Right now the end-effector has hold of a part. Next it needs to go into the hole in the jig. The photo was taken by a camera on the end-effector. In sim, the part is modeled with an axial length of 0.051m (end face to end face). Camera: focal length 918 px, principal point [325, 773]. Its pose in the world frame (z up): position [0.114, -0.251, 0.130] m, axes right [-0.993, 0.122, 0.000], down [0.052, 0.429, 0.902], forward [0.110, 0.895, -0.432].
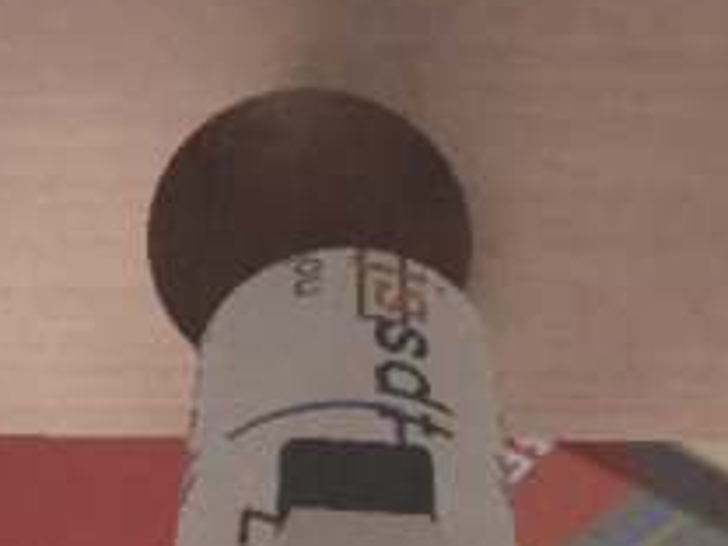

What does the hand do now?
Swing the part's tail end 2° away from the camera, pivoting on its tip. Move the part 3.1 mm left and 6.3 mm towards the camera. Then guide it straight in.
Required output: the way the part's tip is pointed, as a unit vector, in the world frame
[-0.01, 0.04, -1.00]
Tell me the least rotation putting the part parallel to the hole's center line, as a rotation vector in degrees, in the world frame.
[-2, -1, 0]
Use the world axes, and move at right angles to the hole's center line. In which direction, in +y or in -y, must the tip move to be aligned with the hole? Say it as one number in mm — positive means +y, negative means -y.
-6.7
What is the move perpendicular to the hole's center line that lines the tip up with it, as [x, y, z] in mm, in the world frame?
[2.3, -6.7, 0.0]
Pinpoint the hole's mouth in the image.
[309, 265]
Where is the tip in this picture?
[345, 390]
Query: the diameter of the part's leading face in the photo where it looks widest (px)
300
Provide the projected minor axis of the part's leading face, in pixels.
251
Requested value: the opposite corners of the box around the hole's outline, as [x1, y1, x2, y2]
[146, 89, 472, 394]
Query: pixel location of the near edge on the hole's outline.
[306, 87]
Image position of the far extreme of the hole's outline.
[312, 395]
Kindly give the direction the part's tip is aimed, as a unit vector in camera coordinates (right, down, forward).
[0.01, -0.88, 0.47]
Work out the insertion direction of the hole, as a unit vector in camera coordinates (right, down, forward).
[0.00, -0.90, 0.43]
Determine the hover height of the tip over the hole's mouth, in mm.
7.5
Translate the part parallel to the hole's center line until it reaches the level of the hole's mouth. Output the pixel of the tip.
[345, 330]
